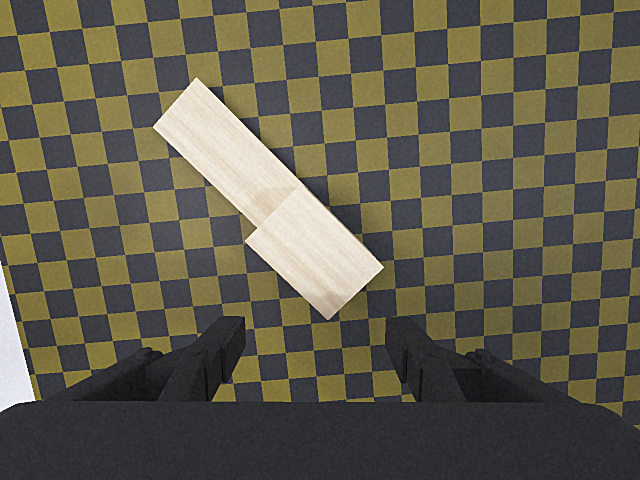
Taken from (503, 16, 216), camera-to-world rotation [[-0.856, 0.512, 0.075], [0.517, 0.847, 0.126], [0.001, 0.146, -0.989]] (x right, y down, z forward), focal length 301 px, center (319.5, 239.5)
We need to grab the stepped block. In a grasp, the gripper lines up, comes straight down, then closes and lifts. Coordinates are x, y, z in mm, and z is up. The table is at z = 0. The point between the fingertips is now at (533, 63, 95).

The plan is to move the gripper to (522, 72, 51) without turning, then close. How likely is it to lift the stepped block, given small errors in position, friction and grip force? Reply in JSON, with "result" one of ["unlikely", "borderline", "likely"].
{"result": "unlikely"}
